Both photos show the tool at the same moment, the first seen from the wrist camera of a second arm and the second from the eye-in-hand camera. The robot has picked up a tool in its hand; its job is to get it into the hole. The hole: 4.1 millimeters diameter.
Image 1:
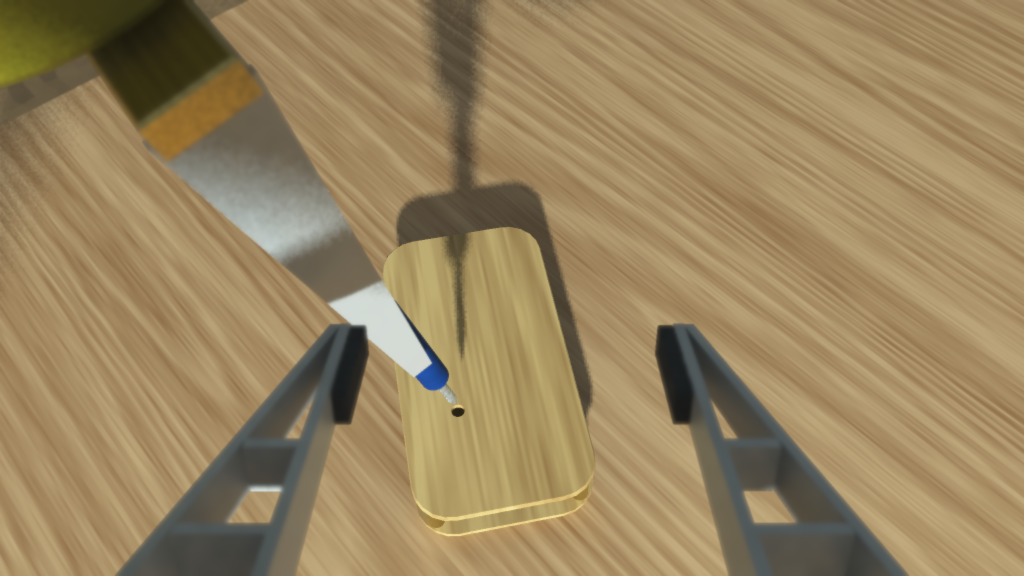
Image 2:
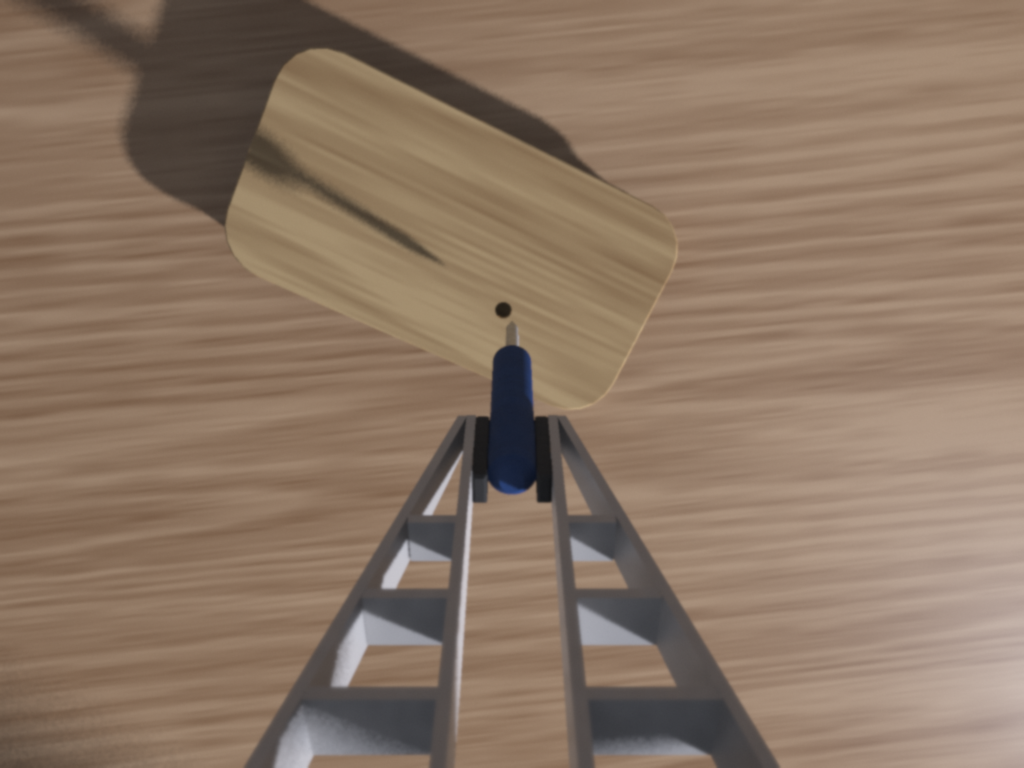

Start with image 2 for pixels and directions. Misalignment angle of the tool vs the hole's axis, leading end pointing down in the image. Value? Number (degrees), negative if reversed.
-13

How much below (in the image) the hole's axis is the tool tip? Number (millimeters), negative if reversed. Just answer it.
1

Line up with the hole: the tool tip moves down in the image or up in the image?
up

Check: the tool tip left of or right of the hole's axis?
right

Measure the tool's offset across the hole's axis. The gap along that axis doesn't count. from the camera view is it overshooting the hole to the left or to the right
to the right

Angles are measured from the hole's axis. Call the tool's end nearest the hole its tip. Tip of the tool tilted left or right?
Right
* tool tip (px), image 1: (456, 403)
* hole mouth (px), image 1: (457, 410)
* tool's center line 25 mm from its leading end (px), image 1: (429, 370)
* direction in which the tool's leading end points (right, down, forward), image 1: [0.23, 0.47, 0.85]
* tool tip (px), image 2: (511, 321)
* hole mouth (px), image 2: (503, 310)
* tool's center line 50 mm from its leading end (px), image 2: (511, 442)
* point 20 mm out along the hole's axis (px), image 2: (506, 326)
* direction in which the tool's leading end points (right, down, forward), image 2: [0.00, -0.49, 0.87]
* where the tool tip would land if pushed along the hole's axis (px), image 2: (510, 314)
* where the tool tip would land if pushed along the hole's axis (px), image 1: (458, 416)
